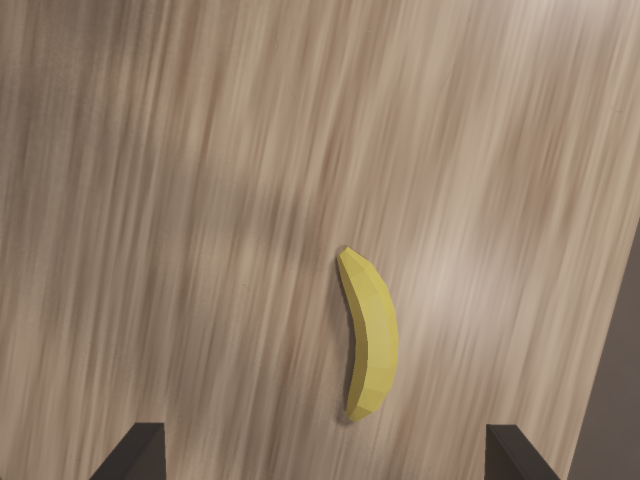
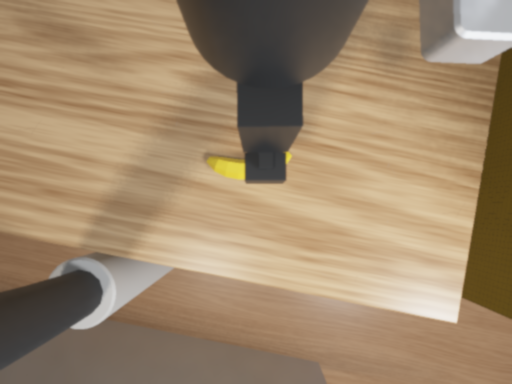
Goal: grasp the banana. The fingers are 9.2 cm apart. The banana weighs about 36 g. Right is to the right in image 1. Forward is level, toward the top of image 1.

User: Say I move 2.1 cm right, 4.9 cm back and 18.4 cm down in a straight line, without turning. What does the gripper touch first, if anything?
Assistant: The table
